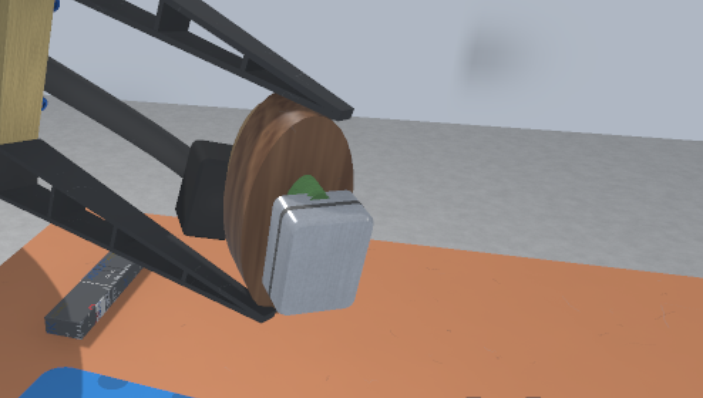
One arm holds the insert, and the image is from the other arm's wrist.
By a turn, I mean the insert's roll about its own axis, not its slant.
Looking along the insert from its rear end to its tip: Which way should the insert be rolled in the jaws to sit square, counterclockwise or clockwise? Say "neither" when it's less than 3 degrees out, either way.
Counterclockwise

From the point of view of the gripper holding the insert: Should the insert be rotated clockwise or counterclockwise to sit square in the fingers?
Counterclockwise

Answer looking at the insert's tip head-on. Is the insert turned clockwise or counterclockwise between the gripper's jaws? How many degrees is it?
12 degrees counterclockwise
